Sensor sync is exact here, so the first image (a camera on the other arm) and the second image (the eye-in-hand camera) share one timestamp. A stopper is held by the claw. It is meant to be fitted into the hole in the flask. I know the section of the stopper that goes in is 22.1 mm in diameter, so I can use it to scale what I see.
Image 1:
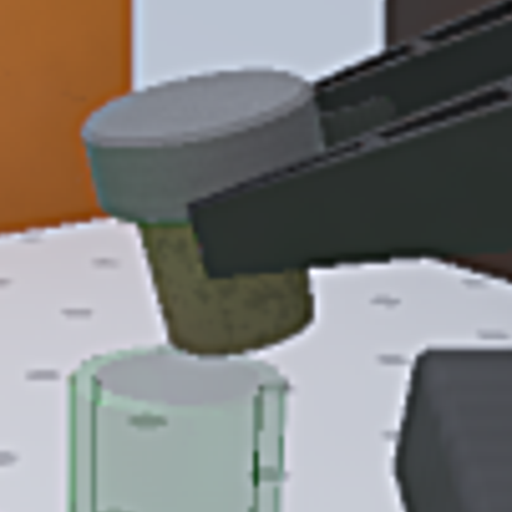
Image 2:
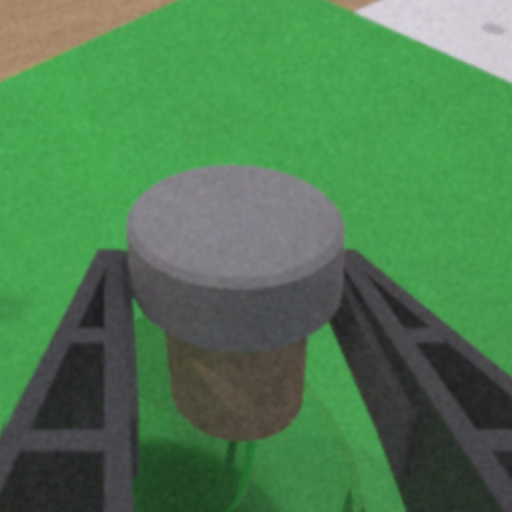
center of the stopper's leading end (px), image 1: (241, 324)
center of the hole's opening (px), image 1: (178, 377)
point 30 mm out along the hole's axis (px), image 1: (182, 158)
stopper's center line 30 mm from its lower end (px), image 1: (198, 118)
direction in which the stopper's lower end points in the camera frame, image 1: [0.24, 0.85, 0.47]
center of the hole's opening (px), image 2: (185, 355)
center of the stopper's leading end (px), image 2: (236, 387)
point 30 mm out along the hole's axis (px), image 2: (197, 236)
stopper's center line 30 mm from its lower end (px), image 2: (232, 228)
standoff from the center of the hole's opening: 5.4 mm
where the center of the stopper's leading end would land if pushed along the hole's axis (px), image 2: (233, 406)
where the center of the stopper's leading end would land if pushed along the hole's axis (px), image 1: (240, 361)
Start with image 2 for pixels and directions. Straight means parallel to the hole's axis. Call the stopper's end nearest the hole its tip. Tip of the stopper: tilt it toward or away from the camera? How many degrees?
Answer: Away, 12°
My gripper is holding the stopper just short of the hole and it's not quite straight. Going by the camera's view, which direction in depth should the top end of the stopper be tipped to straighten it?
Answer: Toward the camera
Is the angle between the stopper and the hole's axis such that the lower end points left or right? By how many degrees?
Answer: right, 7°
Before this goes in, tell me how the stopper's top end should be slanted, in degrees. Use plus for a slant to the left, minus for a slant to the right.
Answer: -7°
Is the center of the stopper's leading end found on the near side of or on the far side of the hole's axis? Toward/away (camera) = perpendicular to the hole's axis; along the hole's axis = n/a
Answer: near side
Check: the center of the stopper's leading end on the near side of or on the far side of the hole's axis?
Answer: near side
